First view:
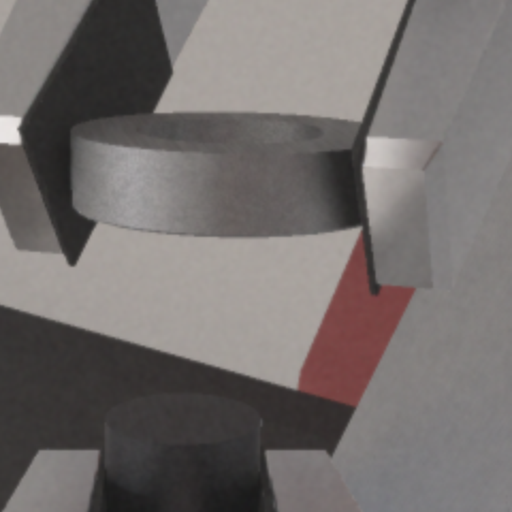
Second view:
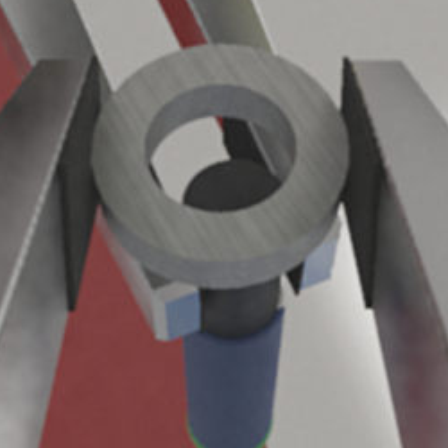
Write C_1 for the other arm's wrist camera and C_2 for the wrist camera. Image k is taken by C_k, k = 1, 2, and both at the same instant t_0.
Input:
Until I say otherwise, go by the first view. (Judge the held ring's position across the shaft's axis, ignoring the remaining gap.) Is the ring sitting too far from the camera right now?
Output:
Yes
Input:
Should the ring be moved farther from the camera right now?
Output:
No
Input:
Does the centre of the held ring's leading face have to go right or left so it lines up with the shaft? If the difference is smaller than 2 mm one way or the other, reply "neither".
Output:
Left
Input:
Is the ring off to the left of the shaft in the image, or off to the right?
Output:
It's off to the right.
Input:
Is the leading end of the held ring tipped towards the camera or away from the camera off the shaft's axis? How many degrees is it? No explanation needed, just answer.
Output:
0°
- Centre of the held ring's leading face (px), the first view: (230, 206)
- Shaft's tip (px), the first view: (183, 417)
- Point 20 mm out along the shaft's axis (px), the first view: (183, 217)
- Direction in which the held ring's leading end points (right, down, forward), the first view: [-0.01, 0.93, 0.37]
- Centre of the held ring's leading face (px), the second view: (220, 177)
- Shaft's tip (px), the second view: (235, 204)
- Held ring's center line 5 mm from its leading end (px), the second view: (220, 155)
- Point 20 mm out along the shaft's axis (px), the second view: (236, 128)
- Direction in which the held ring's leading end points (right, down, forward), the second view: [-0.03, 0.56, 0.83]
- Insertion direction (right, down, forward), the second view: [-0.03, 0.57, 0.82]
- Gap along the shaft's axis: 20 mm
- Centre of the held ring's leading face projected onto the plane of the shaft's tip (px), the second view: (220, 250)
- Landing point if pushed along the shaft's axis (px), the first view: (227, 398)
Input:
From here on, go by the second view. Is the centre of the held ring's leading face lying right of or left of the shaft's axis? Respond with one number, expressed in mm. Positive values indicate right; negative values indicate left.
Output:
-2
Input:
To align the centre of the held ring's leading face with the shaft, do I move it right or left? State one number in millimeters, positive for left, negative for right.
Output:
-2
